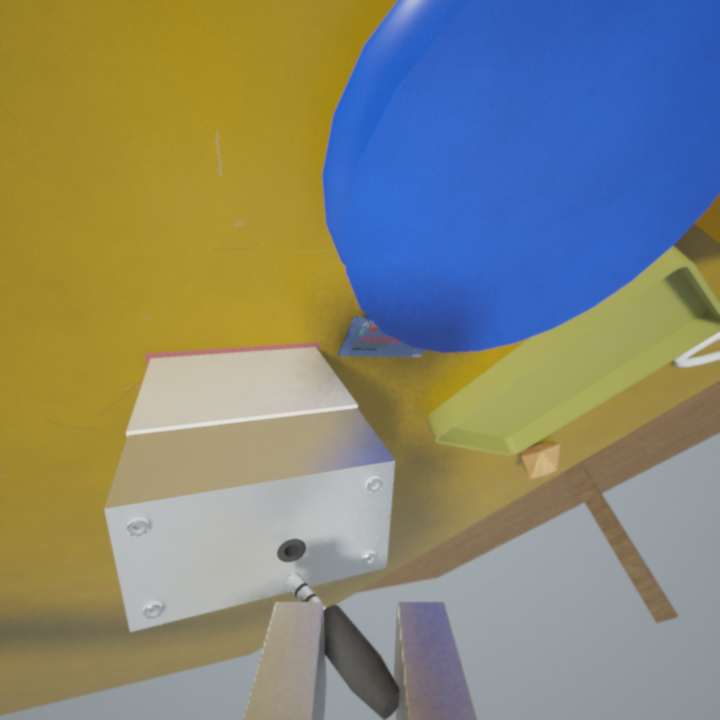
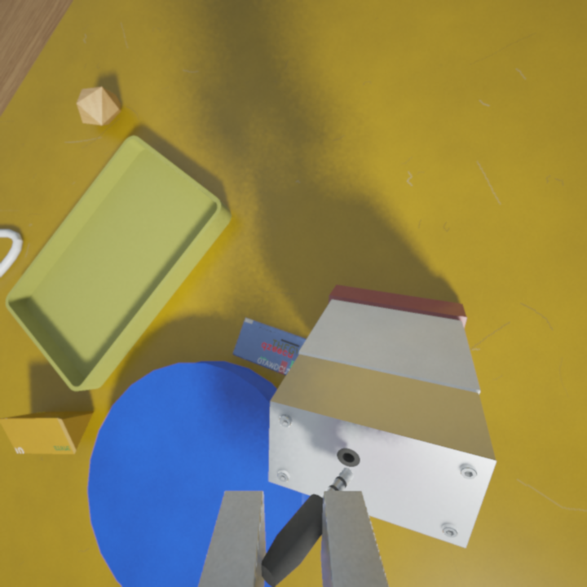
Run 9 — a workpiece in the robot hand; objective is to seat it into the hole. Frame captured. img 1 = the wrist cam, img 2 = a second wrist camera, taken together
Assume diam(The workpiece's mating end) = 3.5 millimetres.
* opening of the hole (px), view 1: (291, 550)
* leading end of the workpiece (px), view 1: (291, 577)
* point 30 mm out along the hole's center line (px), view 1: (321, 671)
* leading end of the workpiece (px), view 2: (349, 471)
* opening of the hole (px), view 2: (348, 457)
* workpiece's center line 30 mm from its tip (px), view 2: (279, 559)
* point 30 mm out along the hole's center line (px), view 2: (324, 557)
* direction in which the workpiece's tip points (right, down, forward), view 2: [0.63, -0.28, 0.72]
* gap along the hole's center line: 6.5 mm
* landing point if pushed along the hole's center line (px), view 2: (353, 454)
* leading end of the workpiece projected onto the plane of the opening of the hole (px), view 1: (286, 556)
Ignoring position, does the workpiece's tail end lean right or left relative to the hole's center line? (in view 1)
right
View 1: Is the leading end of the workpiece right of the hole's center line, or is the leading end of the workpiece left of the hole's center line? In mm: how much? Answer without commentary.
left, 1.5 mm
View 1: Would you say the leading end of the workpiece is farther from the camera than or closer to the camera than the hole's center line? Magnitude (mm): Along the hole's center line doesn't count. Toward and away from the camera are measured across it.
farther, 1.4 mm
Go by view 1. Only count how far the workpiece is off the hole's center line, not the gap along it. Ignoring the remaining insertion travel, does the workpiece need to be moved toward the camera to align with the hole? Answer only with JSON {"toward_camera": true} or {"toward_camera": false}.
{"toward_camera": true}
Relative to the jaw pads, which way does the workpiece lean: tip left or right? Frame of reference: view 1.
left
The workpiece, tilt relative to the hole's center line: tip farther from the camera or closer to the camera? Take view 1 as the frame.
closer
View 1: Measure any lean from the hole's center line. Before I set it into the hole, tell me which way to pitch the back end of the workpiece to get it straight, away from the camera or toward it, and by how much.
Toward the camera by 2°
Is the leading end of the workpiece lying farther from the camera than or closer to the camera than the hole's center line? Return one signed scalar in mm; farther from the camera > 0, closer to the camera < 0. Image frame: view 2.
-1.7
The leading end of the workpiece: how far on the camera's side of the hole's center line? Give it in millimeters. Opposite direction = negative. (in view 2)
1.7
